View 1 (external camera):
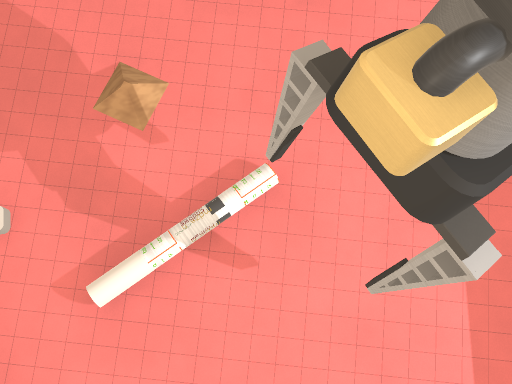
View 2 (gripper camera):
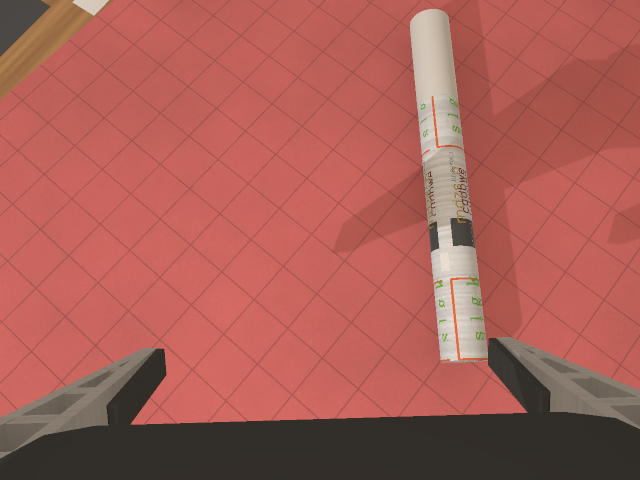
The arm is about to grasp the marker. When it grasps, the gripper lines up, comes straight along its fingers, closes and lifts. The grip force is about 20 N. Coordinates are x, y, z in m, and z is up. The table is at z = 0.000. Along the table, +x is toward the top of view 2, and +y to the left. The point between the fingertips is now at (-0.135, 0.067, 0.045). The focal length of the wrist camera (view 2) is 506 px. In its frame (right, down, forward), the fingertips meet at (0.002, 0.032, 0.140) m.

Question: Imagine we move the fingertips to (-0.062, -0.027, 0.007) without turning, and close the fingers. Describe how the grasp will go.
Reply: A finger hits the marker on the way in.

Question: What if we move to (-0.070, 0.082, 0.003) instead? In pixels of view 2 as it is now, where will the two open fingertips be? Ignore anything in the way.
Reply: (176, 200) and (402, 192)

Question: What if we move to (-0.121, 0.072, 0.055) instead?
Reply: (143, 308) and (477, 297)

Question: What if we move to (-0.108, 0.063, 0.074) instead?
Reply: (157, 239) and (534, 227)

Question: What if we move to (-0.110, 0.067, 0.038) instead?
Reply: (180, 278) and (472, 269)

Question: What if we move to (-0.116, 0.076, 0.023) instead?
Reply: (164, 305) and (435, 297)
